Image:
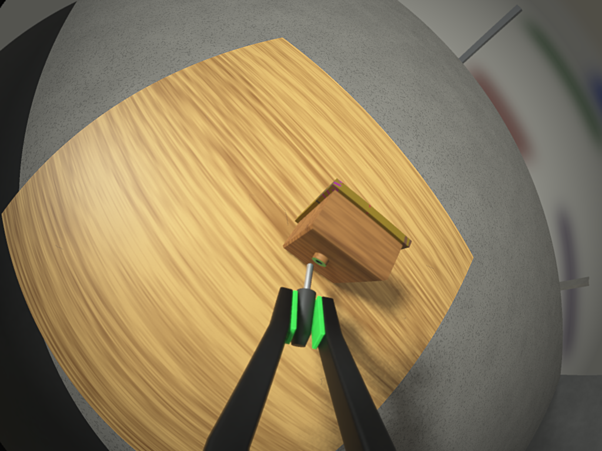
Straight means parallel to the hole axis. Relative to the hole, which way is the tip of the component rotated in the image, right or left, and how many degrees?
Left, 21 degrees
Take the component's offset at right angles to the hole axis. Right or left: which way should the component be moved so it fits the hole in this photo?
right
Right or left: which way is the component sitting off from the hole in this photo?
left
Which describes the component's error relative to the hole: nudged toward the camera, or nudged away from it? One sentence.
It's nudged away from the camera.
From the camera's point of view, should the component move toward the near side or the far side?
Toward the near side.
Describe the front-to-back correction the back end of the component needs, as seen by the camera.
Leaning away from the camera
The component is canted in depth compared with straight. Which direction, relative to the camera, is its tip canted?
Away from the camera
